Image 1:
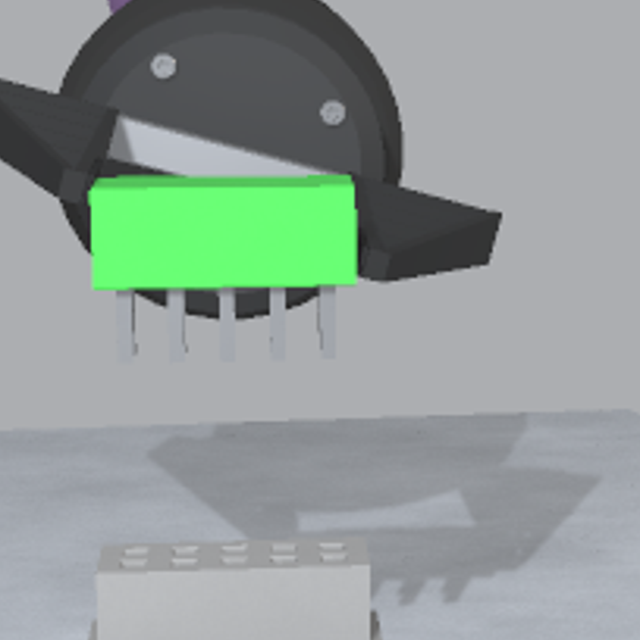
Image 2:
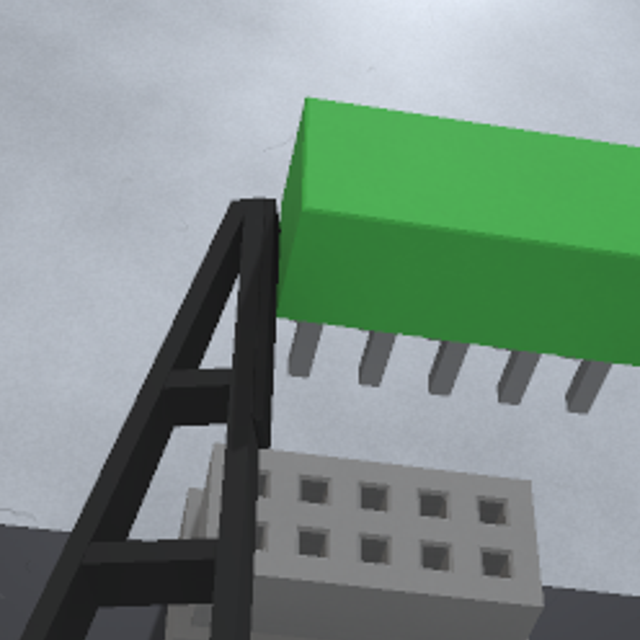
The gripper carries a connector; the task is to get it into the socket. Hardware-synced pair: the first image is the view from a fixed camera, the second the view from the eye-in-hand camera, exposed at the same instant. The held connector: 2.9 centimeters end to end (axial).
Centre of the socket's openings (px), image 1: [234, 554]
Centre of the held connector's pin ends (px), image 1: [228, 356]
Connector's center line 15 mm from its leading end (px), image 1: [226, 265]
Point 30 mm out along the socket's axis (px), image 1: [231, 377]
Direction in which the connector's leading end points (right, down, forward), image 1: [-0.01, 0.98, 0.17]
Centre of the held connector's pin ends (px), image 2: [437, 359]
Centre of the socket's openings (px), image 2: [374, 522]
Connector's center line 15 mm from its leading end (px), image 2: [469, 270]
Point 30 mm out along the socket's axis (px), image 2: [426, 376]
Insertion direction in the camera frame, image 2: [-0.17, 0.71, 0.69]
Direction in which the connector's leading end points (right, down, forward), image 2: [-0.18, 0.71, 0.69]
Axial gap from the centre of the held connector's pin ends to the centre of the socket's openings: 33.5 mm
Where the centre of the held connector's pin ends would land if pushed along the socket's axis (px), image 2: [378, 524]
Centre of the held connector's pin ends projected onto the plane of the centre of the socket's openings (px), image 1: [231, 554]
